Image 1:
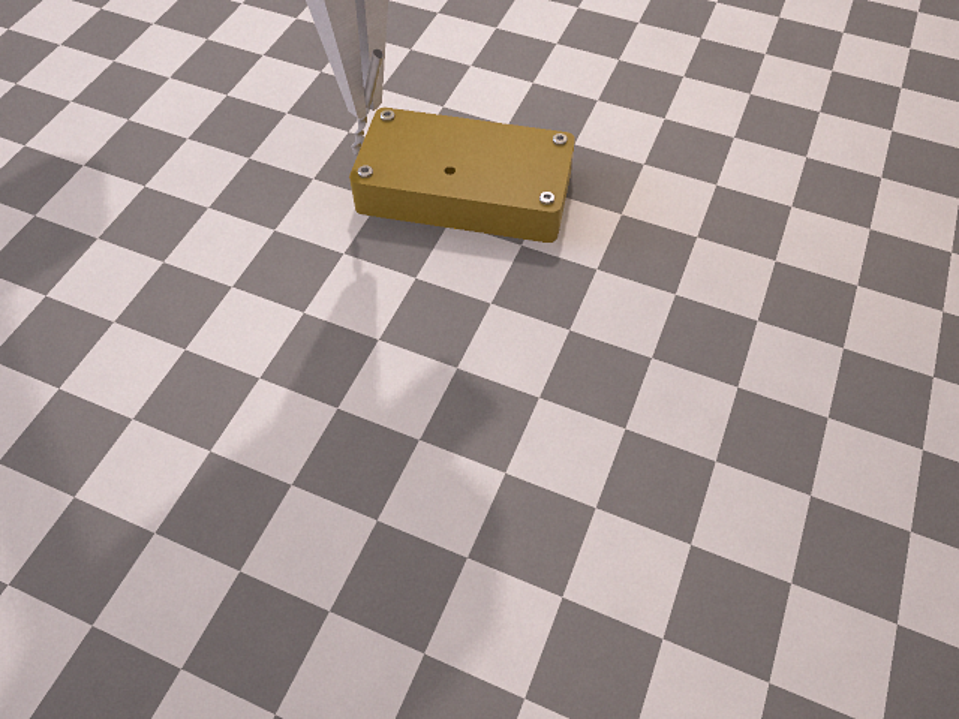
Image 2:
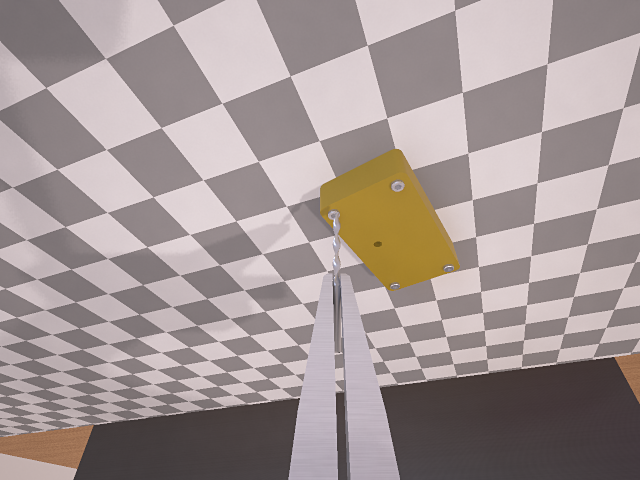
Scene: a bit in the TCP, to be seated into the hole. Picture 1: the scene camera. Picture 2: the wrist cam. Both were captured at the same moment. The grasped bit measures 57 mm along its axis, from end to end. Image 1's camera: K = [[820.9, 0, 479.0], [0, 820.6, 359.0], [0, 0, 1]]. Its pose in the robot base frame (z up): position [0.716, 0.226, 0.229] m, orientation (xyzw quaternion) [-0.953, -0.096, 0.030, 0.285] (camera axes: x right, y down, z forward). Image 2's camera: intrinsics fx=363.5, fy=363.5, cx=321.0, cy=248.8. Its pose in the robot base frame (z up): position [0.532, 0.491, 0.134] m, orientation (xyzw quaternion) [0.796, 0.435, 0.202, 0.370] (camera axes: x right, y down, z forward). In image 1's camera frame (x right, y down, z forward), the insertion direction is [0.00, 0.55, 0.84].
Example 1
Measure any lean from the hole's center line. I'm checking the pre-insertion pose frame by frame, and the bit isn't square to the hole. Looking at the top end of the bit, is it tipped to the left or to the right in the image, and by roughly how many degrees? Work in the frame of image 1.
To the right, about 13°

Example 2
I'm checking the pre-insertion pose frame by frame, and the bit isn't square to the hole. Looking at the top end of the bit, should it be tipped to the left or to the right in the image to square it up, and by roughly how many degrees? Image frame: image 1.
To the left, about 13°

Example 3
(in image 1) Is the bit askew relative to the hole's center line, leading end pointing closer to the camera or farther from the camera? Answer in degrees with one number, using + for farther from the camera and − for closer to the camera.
18

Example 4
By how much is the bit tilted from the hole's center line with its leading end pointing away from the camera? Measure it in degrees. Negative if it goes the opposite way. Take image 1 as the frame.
18

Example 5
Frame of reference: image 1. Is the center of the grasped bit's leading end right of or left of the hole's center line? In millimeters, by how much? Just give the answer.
left, 33.5 mm

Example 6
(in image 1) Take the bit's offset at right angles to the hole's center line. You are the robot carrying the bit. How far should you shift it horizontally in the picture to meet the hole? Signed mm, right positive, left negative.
+33.5 mm

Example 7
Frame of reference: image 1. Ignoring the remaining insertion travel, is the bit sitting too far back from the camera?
Yes.

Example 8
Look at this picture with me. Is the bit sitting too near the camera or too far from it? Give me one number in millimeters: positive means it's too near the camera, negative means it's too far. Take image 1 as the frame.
-7.8 mm
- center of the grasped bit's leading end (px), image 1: [354, 151]
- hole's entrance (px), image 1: [449, 170]
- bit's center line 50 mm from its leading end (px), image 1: [374, 67]
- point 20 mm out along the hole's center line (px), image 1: [448, 127]
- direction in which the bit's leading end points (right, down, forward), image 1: [-0.26, 0.28, 0.93]
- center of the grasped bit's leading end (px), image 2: [336, 213]
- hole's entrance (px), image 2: [377, 244]
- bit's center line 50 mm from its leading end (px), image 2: [336, 333]
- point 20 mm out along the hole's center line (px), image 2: [382, 277]
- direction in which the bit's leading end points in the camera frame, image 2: [0.02, -0.95, 0.31]
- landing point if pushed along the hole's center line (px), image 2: [336, 203]
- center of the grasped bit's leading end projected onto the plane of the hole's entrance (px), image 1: [357, 164]
